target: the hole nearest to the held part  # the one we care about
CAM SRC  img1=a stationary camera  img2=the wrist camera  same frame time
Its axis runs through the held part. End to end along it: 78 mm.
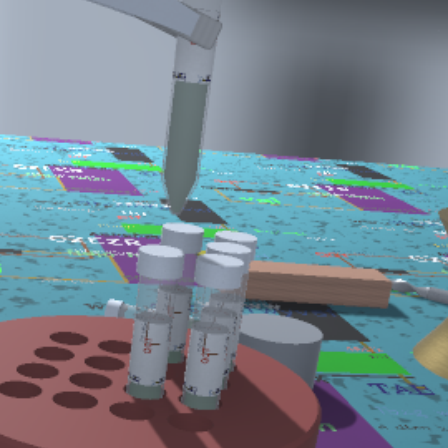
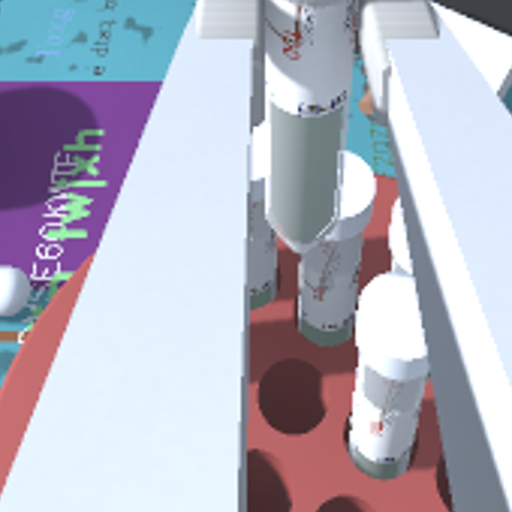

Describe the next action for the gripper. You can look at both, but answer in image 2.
It's lined up and straight, so slide it straight in.
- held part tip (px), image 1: (175, 214)
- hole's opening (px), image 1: (156, 372)
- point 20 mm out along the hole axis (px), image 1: (164, 312)
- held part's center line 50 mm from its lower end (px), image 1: (196, 38)
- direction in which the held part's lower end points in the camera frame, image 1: [-0.10, 0.93, 0.36]
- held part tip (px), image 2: (301, 245)
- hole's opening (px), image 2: (293, 395)
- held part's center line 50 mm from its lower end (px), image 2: (310, 17)
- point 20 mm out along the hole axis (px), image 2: (295, 342)
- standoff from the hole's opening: 50.8 mm
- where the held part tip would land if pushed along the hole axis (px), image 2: (294, 397)
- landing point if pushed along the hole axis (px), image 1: (155, 372)
